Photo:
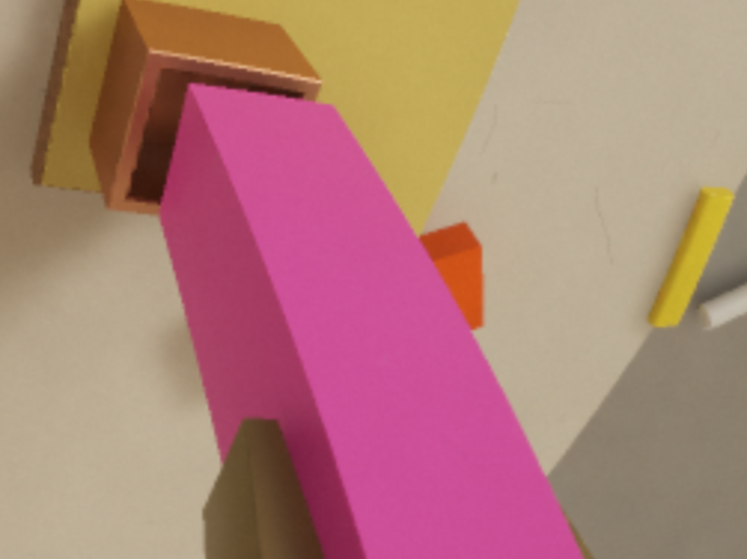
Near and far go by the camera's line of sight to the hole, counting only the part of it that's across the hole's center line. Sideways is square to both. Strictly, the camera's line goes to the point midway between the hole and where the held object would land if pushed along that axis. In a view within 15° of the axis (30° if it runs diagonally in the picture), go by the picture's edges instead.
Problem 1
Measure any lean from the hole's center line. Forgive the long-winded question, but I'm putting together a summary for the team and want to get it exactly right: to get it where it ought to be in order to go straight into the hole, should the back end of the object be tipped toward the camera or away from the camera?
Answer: Away

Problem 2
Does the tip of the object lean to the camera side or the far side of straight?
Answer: It leans to the far side, by 2.0°.

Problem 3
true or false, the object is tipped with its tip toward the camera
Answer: false

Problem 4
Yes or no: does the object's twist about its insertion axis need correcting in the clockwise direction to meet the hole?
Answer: Yes

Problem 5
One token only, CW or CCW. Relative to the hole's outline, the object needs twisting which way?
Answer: CW

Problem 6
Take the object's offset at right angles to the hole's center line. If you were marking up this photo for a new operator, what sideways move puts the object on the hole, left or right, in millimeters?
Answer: Left, 4 mm
